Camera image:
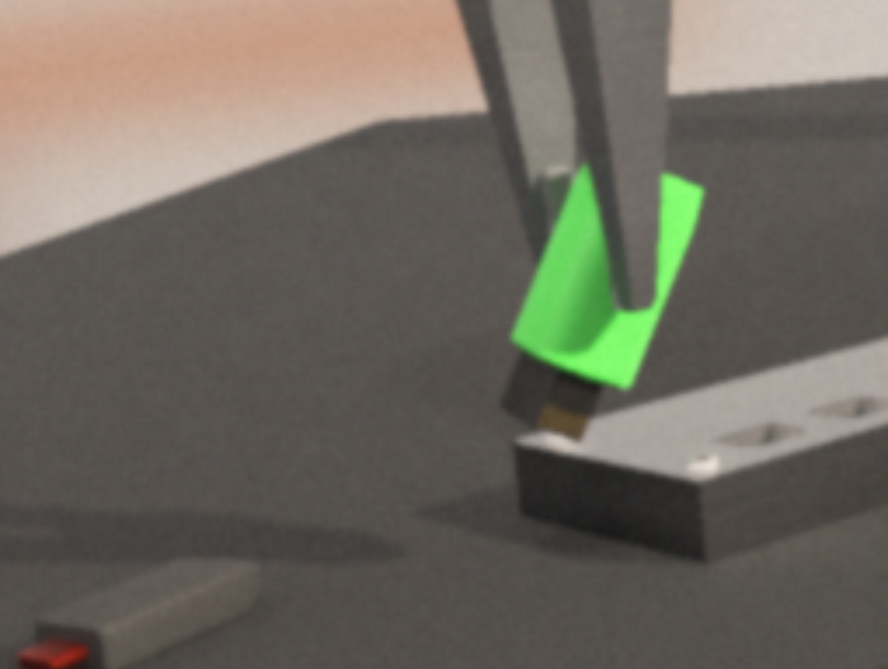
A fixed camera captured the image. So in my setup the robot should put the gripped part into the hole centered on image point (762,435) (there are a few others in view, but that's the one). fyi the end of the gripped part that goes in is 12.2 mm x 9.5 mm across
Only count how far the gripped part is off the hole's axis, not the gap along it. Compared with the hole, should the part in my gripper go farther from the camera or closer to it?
It should go farther from the camera.

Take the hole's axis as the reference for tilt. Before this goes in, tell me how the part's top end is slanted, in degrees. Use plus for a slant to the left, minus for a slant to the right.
-28°

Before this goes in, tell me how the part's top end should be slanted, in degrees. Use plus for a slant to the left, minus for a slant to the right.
+28°

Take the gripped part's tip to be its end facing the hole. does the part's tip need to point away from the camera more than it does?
yes

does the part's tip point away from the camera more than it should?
no

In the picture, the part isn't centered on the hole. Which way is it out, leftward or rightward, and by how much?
Leftward, 33.7 mm
